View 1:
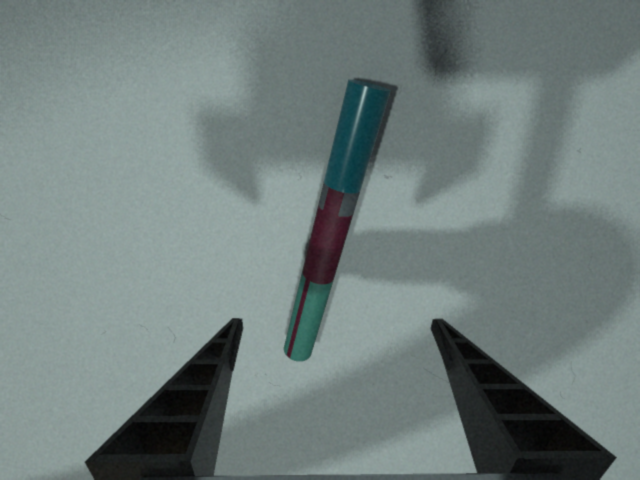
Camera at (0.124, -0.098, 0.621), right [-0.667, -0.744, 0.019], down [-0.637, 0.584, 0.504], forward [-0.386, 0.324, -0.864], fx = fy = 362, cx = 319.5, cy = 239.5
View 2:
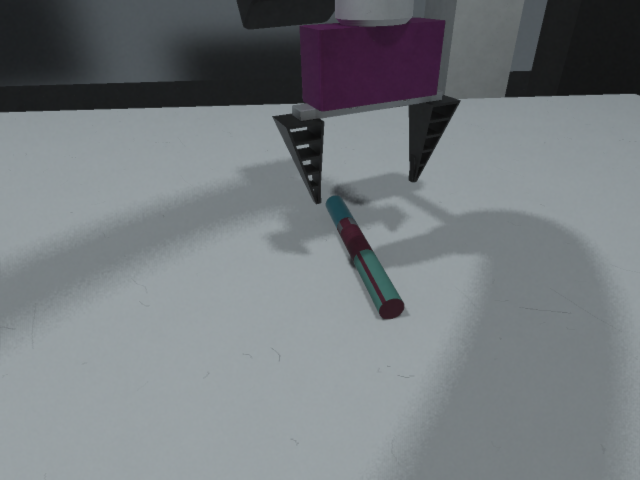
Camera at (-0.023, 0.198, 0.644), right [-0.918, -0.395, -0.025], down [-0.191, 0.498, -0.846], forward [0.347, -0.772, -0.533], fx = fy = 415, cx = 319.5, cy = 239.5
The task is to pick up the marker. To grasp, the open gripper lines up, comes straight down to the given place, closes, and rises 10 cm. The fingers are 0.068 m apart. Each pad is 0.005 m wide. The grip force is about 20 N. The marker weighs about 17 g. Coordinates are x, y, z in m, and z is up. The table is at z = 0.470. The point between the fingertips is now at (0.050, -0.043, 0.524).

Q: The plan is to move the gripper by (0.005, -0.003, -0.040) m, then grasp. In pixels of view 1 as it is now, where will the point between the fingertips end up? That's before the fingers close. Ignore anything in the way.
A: (330, 250)

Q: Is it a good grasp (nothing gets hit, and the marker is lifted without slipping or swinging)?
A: No.
